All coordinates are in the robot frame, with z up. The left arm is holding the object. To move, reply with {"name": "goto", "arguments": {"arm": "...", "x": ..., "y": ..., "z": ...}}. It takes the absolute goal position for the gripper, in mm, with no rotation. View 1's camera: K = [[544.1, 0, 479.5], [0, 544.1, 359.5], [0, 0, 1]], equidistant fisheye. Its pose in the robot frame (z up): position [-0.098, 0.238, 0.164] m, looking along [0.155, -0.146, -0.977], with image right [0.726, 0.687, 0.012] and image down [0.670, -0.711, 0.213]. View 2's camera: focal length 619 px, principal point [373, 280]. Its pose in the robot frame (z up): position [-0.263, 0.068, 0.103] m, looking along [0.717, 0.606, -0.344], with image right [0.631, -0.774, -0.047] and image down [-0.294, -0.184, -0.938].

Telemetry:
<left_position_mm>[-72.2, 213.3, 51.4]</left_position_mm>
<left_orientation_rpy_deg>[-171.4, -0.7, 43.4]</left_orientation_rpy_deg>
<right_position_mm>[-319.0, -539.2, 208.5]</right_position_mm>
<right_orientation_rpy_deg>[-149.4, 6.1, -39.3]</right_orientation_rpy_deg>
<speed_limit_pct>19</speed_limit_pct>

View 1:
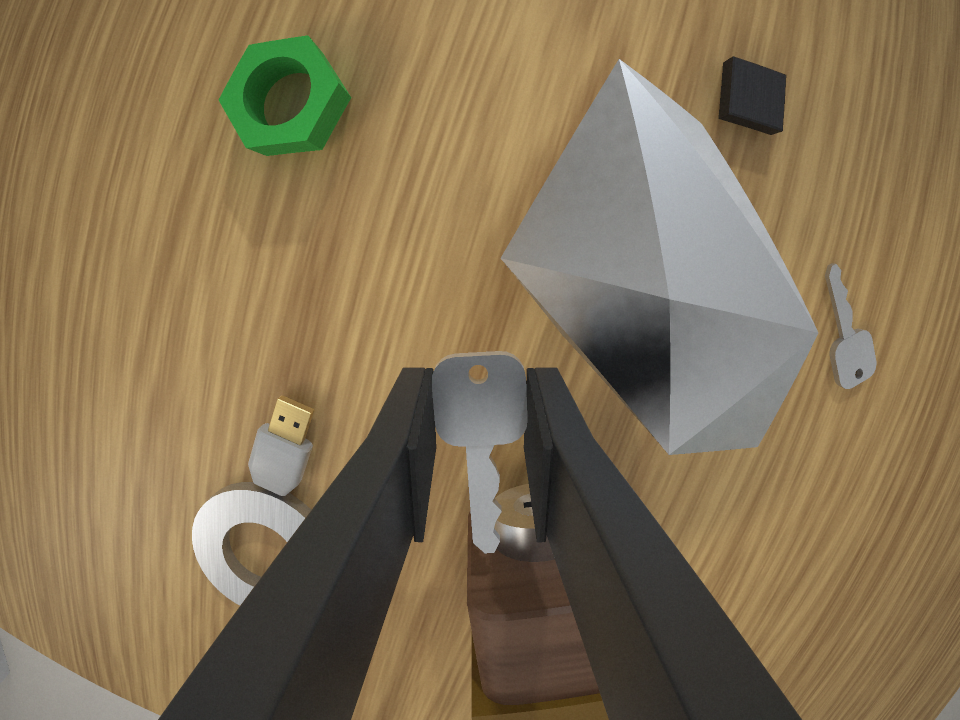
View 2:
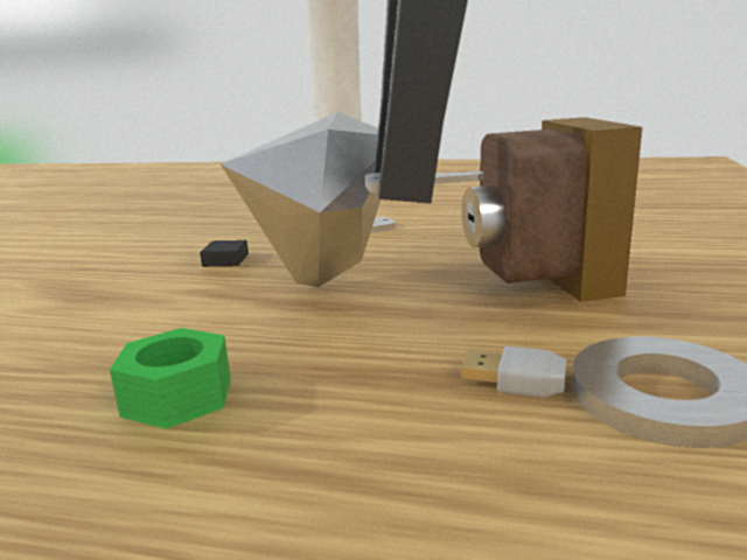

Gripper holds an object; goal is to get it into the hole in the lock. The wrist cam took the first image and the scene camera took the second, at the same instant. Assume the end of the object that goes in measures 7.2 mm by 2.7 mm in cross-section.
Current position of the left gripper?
[-72.2, 213.3, 51.4]
